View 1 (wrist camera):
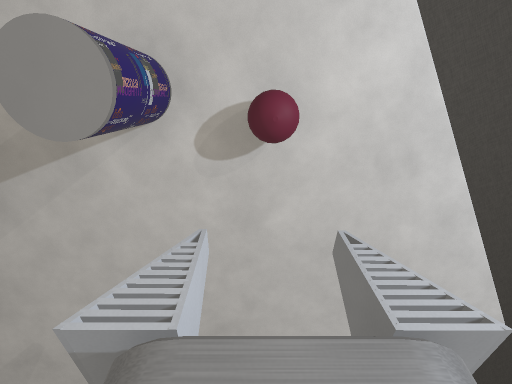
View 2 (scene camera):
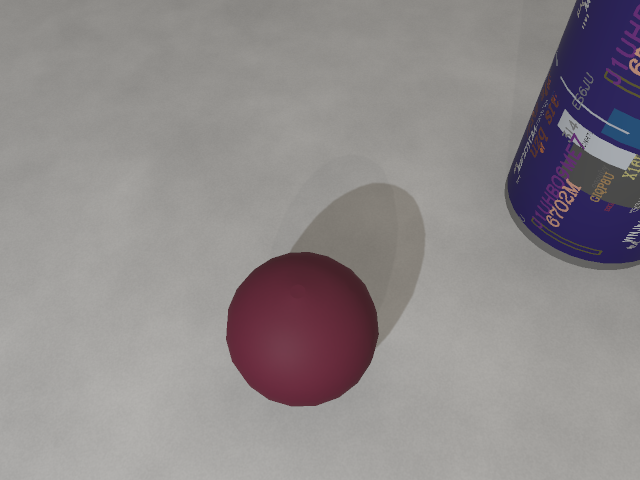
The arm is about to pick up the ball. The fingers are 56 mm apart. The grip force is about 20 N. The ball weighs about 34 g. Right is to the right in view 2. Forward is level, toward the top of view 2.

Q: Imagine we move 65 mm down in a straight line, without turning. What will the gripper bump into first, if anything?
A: Nothing
